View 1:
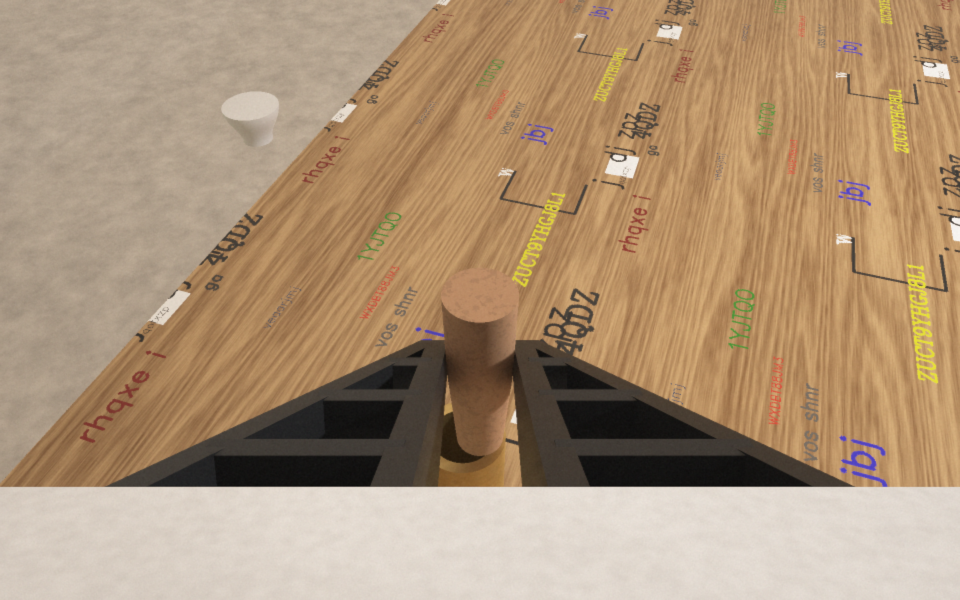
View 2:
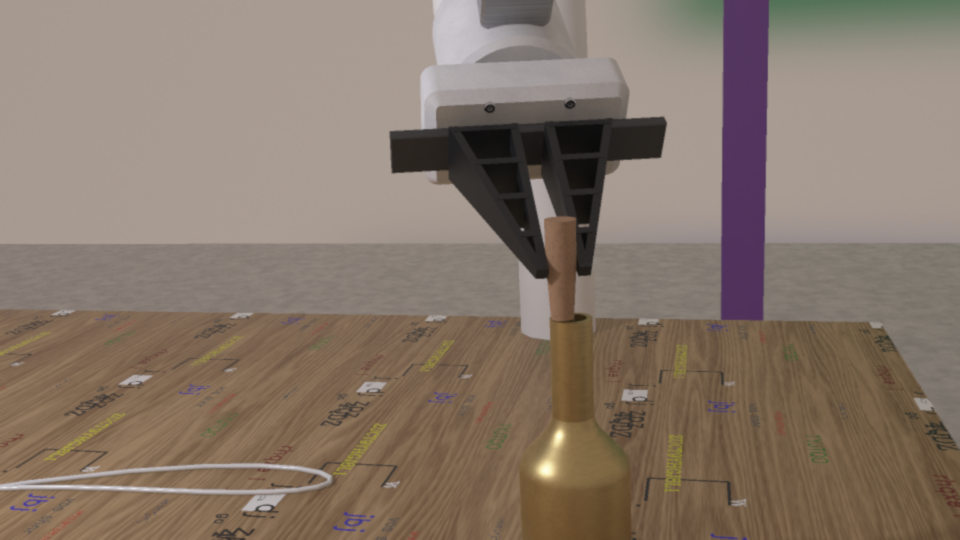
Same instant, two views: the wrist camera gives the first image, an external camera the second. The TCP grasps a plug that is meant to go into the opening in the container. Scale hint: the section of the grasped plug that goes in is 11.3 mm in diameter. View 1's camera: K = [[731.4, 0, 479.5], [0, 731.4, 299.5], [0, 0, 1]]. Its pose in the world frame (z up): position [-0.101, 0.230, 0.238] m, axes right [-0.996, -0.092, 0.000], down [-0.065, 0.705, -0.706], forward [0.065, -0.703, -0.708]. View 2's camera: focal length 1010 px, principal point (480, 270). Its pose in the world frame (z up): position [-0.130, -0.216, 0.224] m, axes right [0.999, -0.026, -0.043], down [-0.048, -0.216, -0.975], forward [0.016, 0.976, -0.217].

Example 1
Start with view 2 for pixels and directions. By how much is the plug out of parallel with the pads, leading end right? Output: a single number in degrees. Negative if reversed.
0

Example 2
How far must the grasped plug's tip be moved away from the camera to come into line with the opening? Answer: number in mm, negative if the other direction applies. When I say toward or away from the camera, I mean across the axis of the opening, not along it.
0.4

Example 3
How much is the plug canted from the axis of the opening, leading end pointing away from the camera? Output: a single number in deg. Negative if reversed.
0

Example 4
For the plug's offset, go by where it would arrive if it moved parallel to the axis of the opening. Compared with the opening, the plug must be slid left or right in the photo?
Right

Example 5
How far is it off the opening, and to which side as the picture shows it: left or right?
3.2 mm to the left
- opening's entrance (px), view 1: (463, 435)
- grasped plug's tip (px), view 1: (480, 436)
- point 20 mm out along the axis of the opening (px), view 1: (461, 368)
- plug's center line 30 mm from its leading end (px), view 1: (480, 328)
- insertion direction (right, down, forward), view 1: [0.00, 0.71, 0.71]
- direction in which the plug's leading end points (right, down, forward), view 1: [0.00, 0.71, 0.71]
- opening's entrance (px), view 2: (571, 317)
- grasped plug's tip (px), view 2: (562, 317)
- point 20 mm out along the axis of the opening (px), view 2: (569, 266)
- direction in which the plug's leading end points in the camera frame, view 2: [0.04, 0.98, 0.22]
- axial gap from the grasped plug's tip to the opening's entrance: 0.1 mm
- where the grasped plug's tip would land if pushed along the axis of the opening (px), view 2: (562, 318)
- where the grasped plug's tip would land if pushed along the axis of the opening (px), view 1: (480, 436)
